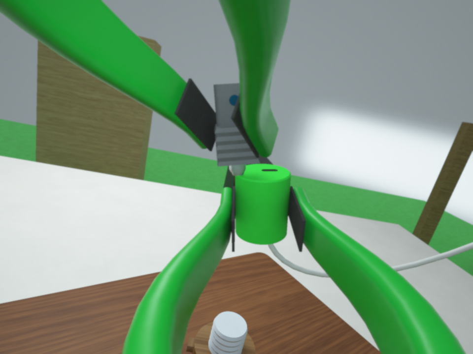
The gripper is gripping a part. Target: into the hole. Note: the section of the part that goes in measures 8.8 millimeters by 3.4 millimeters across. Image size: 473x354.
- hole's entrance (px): (269, 170)
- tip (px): (238, 174)
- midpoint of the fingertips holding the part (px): (238, 139)
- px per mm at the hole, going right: 1.8
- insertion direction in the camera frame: [0.00, 0.94, 0.35]
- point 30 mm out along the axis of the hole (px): (271, 115)
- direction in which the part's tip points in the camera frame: [0.05, 0.94, 0.33]
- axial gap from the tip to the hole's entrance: 0.3 mm
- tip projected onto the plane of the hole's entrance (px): (238, 175)
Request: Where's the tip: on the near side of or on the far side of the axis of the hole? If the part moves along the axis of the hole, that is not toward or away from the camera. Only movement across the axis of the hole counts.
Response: near side
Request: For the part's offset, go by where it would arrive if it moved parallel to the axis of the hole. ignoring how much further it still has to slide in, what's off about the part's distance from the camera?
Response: it's too close
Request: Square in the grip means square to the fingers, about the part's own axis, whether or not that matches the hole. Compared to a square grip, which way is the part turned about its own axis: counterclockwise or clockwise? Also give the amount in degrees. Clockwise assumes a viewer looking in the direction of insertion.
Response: Hard to tell from this view: somewhere between 17° counterclockwise and 46° counterclockwise. I'd look again from closer, or from another side.
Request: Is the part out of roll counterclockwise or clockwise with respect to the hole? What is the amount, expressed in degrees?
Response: Hard to tell from this view: somewhere between 10° clockwise and 18° counterclockwise. A closer look or another angle would help.
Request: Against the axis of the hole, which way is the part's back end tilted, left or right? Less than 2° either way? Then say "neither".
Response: left
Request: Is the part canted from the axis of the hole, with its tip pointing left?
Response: no
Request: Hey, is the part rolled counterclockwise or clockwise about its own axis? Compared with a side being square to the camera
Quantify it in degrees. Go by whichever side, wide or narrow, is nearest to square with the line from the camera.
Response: Hard to tell from this view: probably between 6° clockwise and 23° counterclockwise. A closer look or another angle would help.
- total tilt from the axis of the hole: 3°
